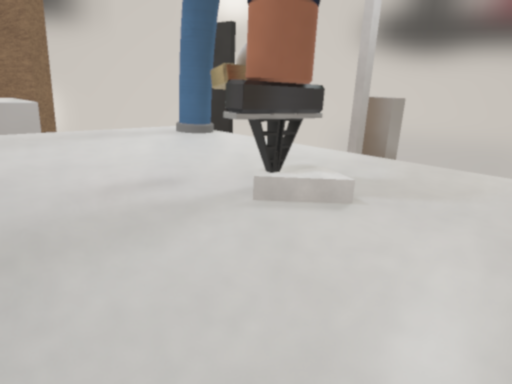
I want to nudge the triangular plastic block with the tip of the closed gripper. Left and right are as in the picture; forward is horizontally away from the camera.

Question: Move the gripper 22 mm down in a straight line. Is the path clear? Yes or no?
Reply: No
